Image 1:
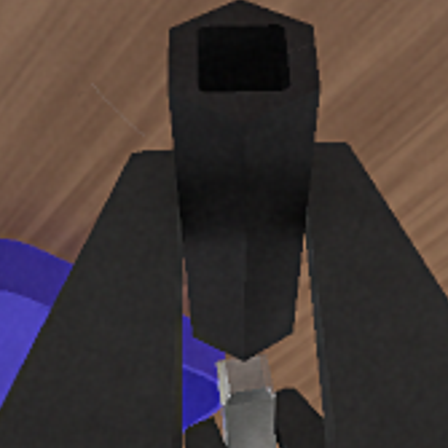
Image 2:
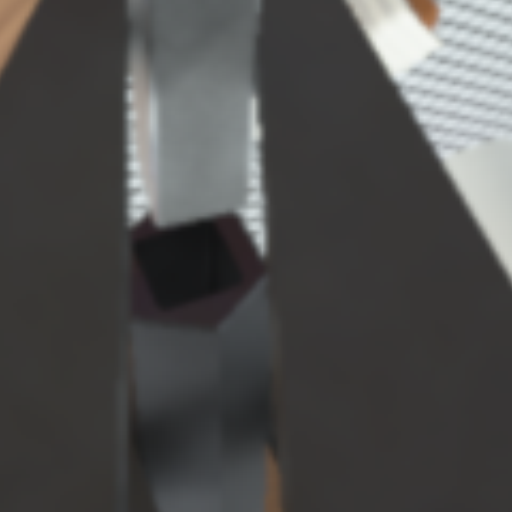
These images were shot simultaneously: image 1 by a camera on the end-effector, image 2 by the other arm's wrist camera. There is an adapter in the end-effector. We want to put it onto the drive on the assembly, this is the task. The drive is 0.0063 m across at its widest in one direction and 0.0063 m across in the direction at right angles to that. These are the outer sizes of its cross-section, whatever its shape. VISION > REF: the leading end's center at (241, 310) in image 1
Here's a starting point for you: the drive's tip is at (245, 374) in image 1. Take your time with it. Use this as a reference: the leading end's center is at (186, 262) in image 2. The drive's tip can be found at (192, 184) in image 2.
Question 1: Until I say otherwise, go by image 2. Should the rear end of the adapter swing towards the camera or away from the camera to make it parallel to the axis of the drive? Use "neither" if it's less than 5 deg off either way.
Away
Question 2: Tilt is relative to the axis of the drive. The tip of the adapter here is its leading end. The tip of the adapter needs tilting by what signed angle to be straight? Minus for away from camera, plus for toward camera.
+7°
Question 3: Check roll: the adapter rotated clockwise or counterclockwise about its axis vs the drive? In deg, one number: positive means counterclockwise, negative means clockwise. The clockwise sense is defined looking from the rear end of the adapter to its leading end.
-7
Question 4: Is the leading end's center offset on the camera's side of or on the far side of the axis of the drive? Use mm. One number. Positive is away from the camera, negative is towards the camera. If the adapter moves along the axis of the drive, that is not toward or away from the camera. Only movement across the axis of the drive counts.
1.0
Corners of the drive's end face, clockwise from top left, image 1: (220, 359), (262, 352), (270, 390), (227, 397)
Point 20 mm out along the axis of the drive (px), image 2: (193, 323)
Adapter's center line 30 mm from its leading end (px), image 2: (194, 467)
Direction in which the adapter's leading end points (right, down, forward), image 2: [-0.01, -0.74, -0.68]
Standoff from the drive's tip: 12.2 mm
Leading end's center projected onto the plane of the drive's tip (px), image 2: (185, 172)
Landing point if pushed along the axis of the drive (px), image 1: (245, 366)
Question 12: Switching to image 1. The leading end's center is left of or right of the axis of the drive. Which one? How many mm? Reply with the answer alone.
Right, 0.1 mm
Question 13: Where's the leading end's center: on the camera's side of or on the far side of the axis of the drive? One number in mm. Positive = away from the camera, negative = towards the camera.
1.1
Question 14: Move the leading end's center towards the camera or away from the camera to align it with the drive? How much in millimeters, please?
Towards, 1.1 mm
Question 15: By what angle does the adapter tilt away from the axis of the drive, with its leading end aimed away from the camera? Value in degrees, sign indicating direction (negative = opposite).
7
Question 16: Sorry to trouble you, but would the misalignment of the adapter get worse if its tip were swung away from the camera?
Yes
